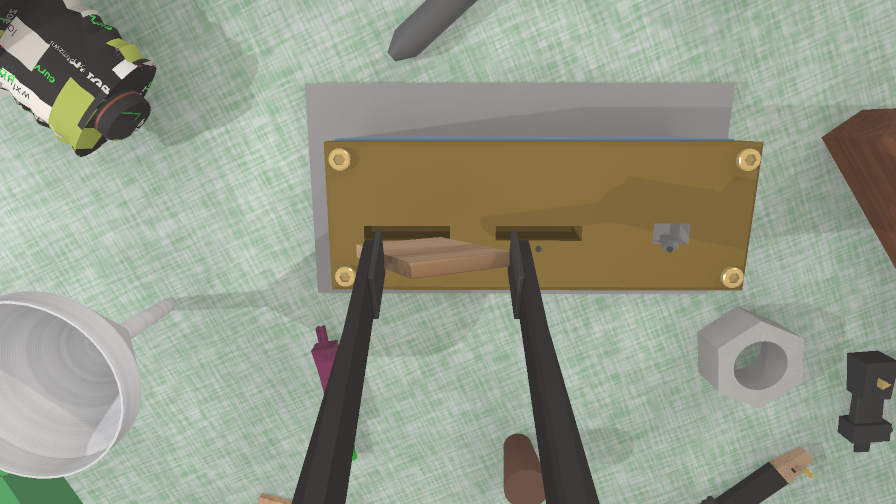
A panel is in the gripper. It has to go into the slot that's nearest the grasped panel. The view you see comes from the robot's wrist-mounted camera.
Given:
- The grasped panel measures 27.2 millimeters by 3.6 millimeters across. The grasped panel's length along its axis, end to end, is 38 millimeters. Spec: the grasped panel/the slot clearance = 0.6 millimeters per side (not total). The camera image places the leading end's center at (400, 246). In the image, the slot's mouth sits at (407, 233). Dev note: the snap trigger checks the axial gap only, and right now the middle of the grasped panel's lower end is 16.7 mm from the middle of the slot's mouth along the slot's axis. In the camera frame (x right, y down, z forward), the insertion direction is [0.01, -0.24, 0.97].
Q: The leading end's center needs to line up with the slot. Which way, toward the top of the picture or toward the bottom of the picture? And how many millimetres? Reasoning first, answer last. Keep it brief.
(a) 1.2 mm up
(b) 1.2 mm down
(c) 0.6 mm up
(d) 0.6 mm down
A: Leading end at (400, 246), slot at (407, 233)
Gap along the axis ≈ 16.7 mm
Pushed straight in, it lands at (405, 235)
Its miss has a component of 1.9 px toward the bottom of the picture
Scale that way ≈ 2.97 px/mm
Offset = 1.9 / 2.97 = 0.6 mm
Answer: c

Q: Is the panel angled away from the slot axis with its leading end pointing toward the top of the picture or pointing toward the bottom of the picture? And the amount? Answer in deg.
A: 5° down

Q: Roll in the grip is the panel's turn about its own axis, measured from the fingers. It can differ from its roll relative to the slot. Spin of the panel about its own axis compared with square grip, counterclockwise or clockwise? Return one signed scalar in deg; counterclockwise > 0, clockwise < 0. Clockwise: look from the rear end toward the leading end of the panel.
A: 1

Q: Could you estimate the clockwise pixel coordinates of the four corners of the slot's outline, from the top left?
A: (363, 225), (450, 226), (450, 240), (364, 240)

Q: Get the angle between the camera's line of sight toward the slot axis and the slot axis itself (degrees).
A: 13

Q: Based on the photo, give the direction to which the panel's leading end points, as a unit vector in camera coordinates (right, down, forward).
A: [-0.48, -0.12, 0.87]

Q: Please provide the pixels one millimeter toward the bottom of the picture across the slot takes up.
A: 3.0

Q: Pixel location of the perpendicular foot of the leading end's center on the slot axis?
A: (402, 244)
